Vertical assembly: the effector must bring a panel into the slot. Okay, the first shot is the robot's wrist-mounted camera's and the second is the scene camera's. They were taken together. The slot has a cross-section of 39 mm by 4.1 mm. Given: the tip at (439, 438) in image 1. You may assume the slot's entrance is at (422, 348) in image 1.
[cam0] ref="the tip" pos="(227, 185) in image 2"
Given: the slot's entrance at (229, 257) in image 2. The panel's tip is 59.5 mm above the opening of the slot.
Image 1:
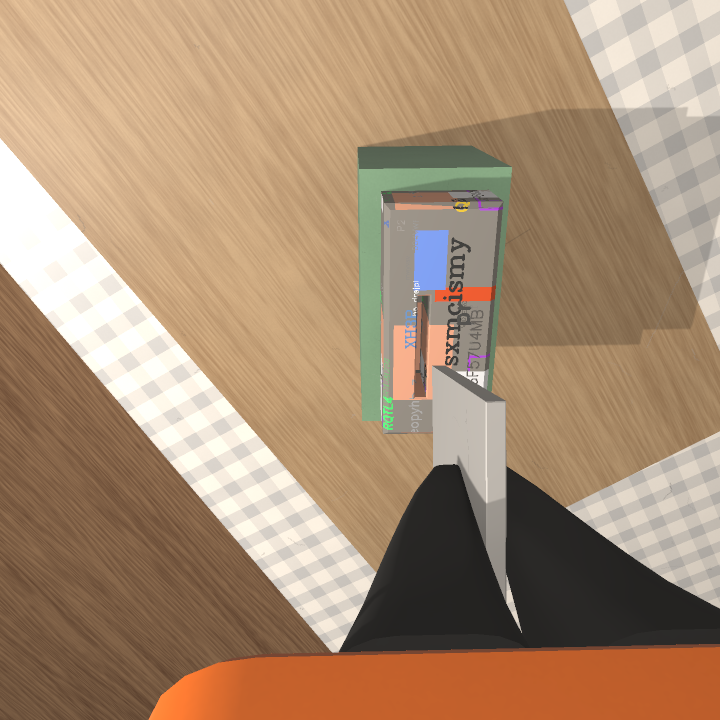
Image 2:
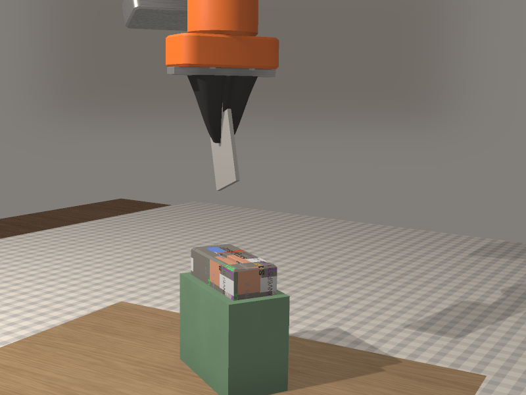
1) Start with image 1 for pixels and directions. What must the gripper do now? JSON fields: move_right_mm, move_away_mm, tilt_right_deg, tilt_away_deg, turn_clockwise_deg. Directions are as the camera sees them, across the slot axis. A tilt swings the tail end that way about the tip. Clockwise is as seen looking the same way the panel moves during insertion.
{"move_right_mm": 1.7, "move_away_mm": 1.3, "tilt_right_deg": -6, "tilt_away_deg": 19, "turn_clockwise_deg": 0}
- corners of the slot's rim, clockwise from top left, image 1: (418, 296), (430, 296), (426, 397), (414, 397)
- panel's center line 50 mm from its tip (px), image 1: (484, 500)
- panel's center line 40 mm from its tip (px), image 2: (222, 138)
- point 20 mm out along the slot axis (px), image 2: (230, 234)
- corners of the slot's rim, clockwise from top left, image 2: (217, 253), (222, 252), (242, 263), (238, 263)
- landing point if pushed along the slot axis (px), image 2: (227, 257)
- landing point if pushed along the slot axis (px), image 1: (416, 346)
